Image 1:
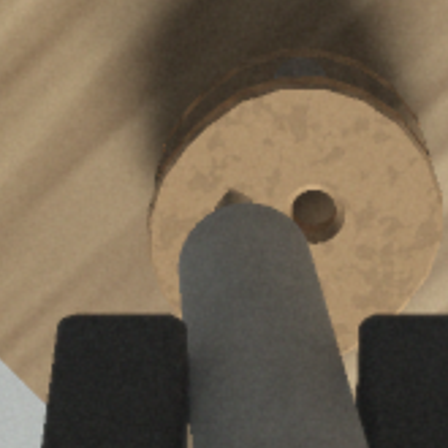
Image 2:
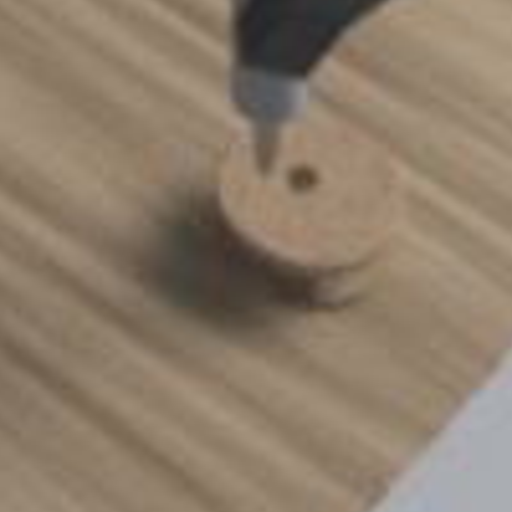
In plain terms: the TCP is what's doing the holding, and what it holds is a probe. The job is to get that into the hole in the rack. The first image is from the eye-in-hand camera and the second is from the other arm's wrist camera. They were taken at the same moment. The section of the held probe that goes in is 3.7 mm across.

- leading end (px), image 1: [231, 191]
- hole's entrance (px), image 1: [314, 214]
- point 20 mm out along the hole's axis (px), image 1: [321, 310]
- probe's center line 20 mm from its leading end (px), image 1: [250, 293]
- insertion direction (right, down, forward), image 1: [0.02, -0.15, 0.99]
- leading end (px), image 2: [265, 177]
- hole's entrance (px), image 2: [299, 178]
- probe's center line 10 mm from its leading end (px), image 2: [267, 126]
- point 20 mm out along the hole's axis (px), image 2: [307, 87]
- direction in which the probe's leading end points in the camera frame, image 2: [-0.04, 0.59, 0.80]
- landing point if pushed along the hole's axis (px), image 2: [262, 223]
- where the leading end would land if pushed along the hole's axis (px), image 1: [234, 148]
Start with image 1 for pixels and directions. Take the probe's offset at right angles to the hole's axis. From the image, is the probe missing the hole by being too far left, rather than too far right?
Yes
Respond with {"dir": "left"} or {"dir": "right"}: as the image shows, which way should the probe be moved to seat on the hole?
{"dir": "right"}
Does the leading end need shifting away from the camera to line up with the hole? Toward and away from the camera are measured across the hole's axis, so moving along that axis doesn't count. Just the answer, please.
yes
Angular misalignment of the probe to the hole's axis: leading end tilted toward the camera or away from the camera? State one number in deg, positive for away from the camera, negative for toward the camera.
0
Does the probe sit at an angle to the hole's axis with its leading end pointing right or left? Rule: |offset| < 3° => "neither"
left
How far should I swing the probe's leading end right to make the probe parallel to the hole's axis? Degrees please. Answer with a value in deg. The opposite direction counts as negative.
+5
